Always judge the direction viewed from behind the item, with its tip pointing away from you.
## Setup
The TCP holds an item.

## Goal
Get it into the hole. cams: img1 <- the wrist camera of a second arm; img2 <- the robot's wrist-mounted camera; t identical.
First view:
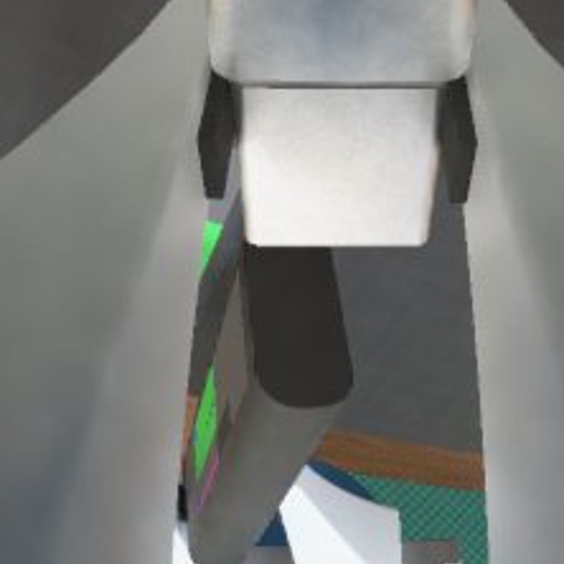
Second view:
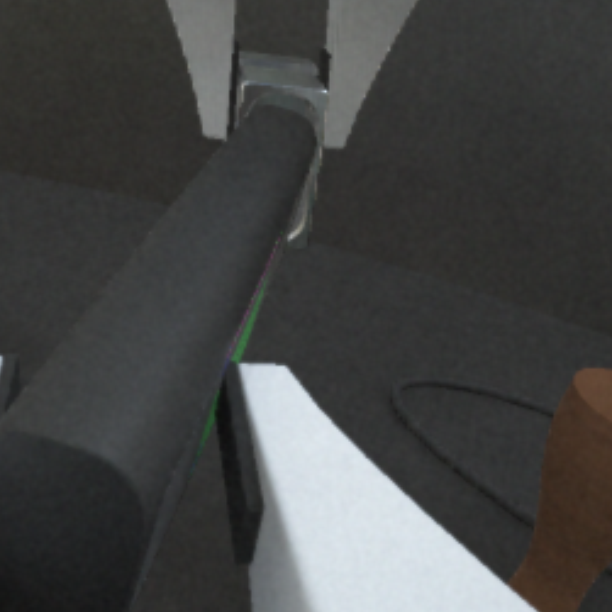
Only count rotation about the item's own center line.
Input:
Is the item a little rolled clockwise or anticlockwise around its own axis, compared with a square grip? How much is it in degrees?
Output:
clockwise, 8 degrees
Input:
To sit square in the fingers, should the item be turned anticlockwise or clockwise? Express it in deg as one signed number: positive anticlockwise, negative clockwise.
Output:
8
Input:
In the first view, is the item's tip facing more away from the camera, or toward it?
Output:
toward
